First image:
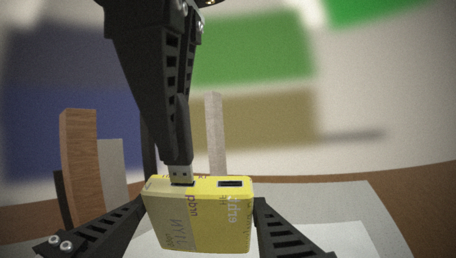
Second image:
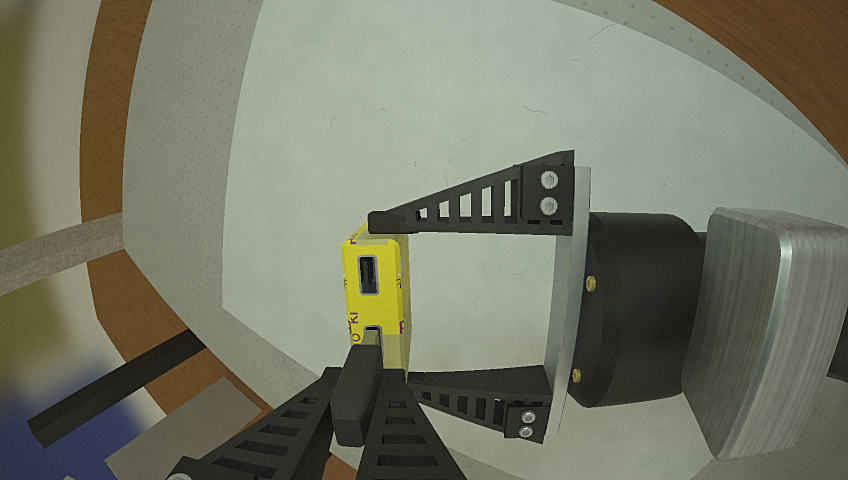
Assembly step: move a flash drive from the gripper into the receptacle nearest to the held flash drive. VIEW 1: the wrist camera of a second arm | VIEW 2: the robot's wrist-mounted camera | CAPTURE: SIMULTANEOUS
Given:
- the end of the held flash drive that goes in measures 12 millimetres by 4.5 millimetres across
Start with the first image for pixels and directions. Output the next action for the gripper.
It's lined up and straight, so guide it straight in.
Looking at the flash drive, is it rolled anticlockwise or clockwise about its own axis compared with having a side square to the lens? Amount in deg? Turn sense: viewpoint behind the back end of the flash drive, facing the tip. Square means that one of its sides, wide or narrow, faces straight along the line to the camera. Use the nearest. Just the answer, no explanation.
19° clockwise
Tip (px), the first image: (182, 180)
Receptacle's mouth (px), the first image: (182, 183)
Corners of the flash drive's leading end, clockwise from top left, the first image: (172, 178), (194, 178), (192, 183), (170, 182)
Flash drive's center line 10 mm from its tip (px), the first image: (179, 164)
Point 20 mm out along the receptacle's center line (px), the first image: (177, 149)
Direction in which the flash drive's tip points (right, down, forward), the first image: [0.03, 0.95, 0.32]
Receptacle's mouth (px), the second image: (373, 342)
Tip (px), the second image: (373, 344)
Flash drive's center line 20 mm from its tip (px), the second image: (364, 376)
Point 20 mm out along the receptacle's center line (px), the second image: (364, 374)
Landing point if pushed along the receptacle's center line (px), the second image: (373, 342)
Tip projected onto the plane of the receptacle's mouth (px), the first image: (182, 183)
